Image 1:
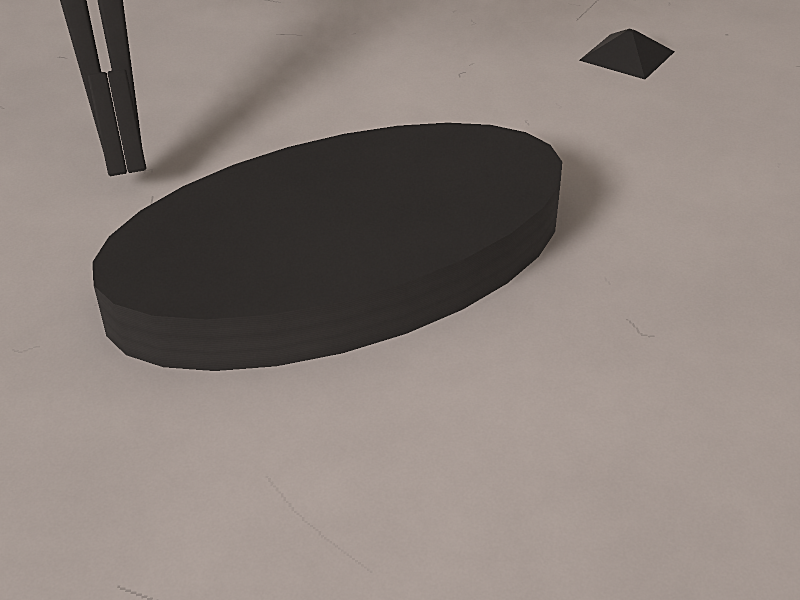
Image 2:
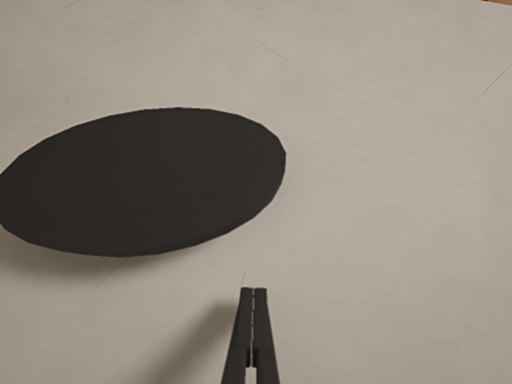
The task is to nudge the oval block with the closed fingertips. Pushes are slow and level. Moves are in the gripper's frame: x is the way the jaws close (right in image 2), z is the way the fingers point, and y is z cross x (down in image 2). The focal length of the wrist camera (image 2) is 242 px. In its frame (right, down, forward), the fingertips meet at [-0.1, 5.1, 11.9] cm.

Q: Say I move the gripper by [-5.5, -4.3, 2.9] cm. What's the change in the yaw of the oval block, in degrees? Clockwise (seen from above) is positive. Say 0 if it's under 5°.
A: 0

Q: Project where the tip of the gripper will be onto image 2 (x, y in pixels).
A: [159, 193]

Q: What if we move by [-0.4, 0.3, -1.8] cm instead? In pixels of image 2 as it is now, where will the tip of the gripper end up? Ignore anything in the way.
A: [242, 329]
